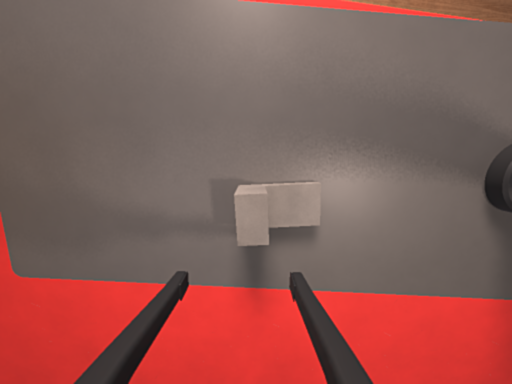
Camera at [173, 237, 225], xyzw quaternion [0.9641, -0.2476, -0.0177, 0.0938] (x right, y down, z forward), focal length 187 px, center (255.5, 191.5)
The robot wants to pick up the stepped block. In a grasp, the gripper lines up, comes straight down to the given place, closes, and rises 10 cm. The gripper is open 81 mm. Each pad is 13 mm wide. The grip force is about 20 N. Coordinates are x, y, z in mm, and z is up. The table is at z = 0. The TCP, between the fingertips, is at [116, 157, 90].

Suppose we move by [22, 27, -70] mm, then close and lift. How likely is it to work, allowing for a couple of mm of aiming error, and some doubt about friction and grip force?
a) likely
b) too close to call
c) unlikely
a

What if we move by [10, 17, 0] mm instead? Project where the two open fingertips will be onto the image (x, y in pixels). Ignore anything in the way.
[187, 255] and [291, 256]

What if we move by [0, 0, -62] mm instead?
[207, 243] and [279, 243]
